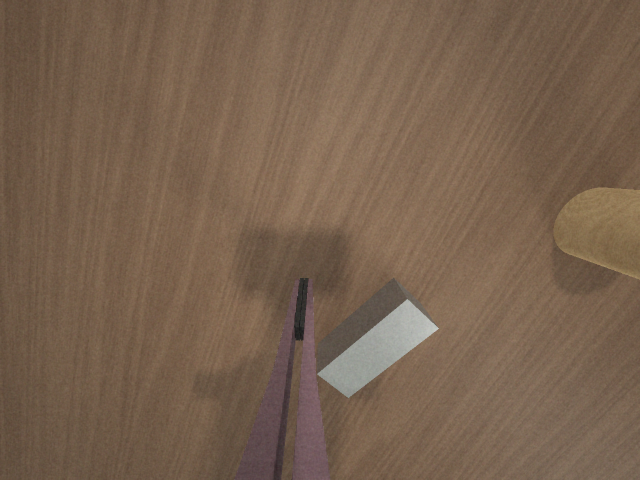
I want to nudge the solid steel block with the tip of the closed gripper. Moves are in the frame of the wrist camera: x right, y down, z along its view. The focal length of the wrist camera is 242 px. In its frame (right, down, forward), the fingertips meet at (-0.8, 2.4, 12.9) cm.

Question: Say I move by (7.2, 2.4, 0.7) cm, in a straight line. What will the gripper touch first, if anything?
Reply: The solid steel block
